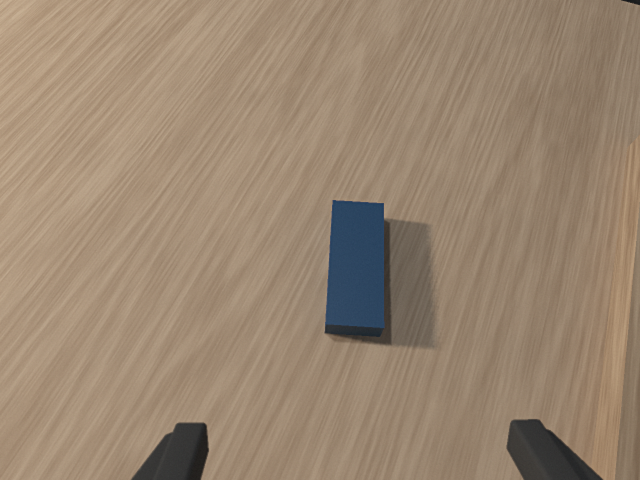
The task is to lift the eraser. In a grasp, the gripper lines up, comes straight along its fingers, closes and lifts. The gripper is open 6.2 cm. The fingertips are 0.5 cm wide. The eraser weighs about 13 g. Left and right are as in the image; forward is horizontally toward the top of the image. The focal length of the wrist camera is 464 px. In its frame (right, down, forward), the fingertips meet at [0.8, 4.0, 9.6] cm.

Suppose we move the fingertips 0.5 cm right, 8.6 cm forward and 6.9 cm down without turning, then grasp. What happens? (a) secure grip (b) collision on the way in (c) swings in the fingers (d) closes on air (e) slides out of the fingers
d

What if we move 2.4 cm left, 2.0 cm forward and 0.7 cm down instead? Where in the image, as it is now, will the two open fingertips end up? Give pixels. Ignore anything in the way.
[124, 348] and [383, 346]

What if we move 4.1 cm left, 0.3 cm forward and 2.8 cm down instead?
[71, 433] and [308, 431]

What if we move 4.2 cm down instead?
[237, 449] and [452, 447]

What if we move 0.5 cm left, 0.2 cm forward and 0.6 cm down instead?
[193, 428] and [473, 425]

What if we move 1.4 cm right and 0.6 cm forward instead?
[280, 406] and [568, 403]
